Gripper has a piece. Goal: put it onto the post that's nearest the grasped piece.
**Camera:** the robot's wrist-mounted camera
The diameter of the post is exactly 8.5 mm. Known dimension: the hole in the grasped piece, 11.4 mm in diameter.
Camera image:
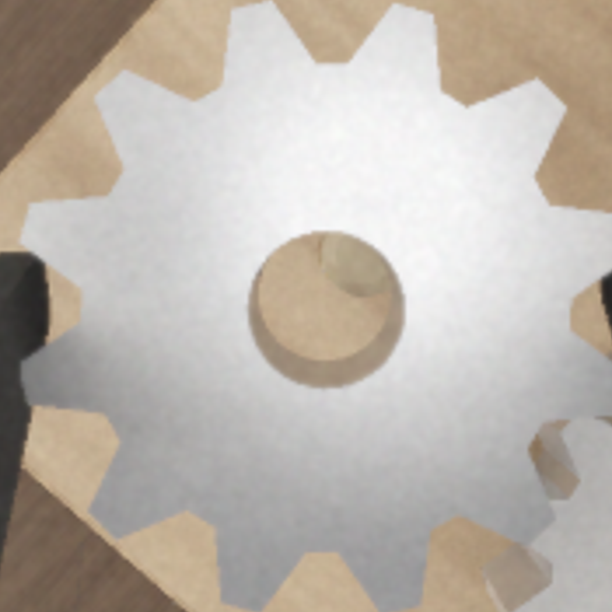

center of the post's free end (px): (364, 255)
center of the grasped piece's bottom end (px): (324, 294)
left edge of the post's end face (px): (335, 255)
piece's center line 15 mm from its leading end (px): (326, 303)
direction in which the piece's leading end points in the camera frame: [-0.02, -0.02, 1.00]
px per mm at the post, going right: 10.0
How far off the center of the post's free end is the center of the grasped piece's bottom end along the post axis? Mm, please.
Can't tell exactly when looking along the axis: about 13 to 29 mm. A look from the side would help.
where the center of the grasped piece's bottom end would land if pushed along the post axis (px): (319, 284)
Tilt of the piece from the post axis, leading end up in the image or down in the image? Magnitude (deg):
0.3 deg up
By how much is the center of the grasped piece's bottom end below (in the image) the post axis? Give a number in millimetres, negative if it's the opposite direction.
2.9
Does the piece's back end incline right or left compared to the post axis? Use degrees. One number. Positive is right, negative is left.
-1.0
